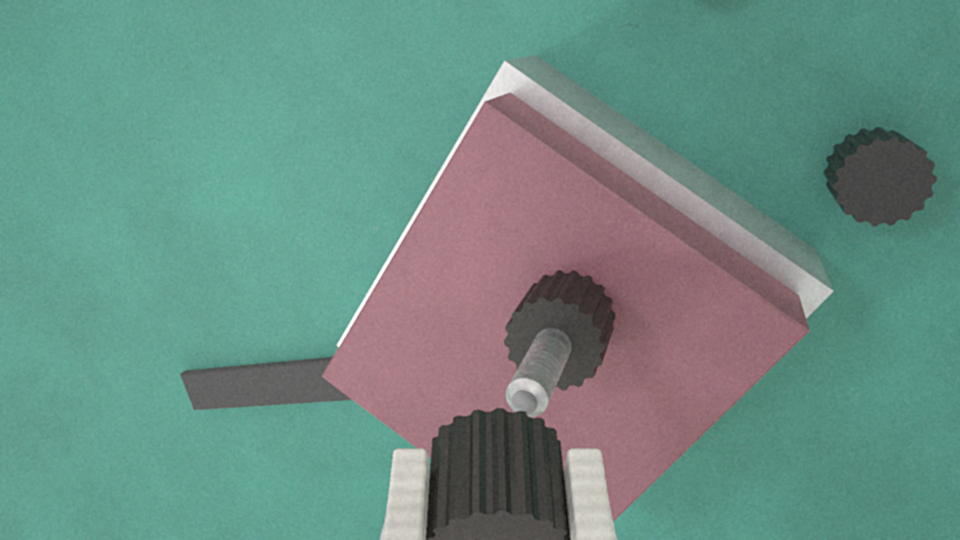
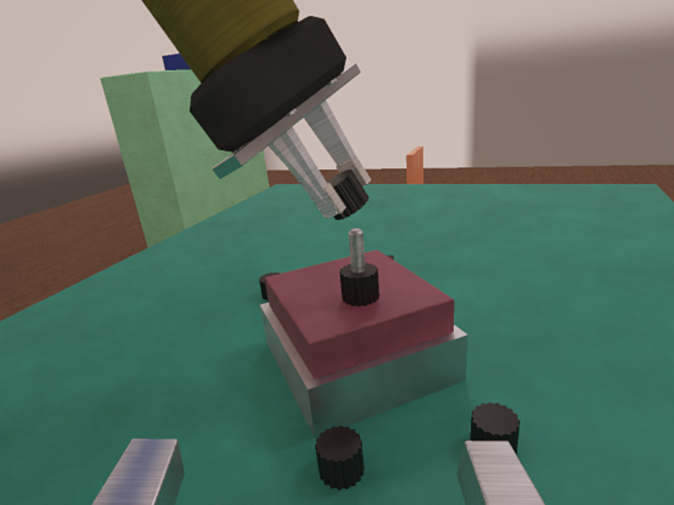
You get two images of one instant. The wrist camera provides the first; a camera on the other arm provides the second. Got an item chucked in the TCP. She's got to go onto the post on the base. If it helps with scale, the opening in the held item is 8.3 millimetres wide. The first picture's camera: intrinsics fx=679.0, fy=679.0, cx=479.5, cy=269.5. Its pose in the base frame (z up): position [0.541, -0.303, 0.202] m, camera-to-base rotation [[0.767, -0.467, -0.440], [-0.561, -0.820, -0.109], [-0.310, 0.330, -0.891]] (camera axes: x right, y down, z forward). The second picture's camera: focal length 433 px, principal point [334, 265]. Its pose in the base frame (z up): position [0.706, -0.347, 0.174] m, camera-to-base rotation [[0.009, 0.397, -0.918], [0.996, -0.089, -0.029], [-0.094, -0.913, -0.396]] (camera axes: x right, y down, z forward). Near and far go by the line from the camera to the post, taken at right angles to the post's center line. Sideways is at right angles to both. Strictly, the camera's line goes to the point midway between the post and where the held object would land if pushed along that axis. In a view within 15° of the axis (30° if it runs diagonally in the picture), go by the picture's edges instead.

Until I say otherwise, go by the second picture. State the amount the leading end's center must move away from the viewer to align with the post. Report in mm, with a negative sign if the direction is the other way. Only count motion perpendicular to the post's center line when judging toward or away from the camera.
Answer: -3
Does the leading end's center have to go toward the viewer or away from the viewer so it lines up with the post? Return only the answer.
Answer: Toward
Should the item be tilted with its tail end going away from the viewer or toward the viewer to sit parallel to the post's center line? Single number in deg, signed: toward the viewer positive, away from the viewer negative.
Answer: -2
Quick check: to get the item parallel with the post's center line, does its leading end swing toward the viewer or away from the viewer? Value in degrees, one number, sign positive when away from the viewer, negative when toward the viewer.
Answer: -2
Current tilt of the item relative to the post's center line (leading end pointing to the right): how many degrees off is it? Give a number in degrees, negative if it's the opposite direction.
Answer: 28
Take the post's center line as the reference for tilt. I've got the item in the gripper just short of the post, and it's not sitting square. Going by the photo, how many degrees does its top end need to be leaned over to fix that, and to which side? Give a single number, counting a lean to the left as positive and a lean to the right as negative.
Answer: -28°
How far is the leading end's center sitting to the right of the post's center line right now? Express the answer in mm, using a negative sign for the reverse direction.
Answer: -1
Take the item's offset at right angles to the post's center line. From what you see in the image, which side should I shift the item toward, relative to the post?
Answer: The right
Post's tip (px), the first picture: [524, 401]
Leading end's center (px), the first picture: [495, 447]
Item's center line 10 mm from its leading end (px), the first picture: [497, 501]
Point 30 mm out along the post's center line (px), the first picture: [471, 507]
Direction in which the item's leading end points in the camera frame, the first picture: [0.00, -0.67, 0.75]
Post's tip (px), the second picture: [355, 229]
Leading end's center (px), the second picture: [351, 208]
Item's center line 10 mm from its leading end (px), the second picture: [341, 193]
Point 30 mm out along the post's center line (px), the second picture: [351, 175]
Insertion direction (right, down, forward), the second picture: [0.09, 0.91, 0.40]
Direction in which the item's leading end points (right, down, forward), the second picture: [0.55, 0.76, 0.35]
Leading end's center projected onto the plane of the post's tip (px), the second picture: [353, 228]
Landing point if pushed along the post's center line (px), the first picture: [513, 412]
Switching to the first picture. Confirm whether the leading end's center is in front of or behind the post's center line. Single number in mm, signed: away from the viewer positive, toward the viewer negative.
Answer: 3
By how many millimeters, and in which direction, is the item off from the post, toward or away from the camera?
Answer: 3 mm away from the camera
